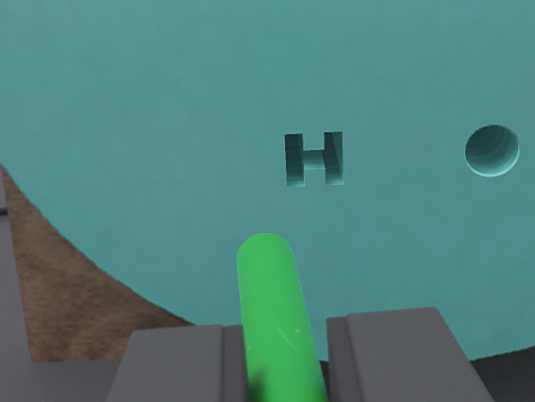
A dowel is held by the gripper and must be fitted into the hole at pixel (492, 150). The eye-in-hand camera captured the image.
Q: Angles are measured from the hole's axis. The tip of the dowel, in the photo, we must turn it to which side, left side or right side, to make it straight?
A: right
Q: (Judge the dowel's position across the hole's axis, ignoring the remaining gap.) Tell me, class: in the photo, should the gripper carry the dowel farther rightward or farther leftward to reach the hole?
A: It should carry it farther rightward.
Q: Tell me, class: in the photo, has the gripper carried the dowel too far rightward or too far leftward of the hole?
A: It has carried it too far leftward.
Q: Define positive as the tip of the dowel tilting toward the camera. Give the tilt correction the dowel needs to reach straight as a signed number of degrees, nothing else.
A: 2
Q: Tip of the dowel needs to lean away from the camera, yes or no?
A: No
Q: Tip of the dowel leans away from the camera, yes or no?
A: Yes
